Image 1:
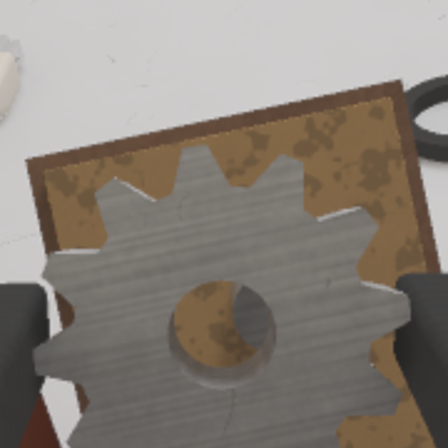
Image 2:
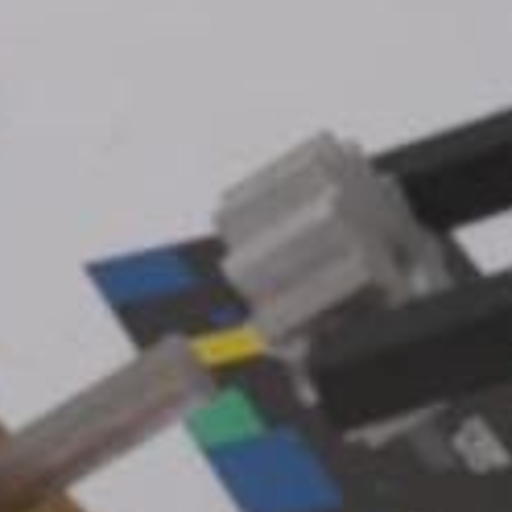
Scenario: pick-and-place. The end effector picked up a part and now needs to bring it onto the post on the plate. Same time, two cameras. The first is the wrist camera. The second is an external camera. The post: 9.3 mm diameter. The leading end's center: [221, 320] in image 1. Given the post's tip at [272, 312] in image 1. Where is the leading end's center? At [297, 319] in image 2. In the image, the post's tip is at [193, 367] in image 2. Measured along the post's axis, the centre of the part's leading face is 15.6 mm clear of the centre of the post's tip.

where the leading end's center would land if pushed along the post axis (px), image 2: [187, 386]
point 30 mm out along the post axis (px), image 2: [405, 238]
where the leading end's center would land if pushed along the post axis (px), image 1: [221, 308]
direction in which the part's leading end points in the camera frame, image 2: [-0.76, 0.51, 0.39]
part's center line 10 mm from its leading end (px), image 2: [369, 275]
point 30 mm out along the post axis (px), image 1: [288, 340]
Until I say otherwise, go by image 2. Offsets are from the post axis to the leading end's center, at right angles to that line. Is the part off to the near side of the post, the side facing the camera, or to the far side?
near
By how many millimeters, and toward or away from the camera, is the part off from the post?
6 mm toward the camera.
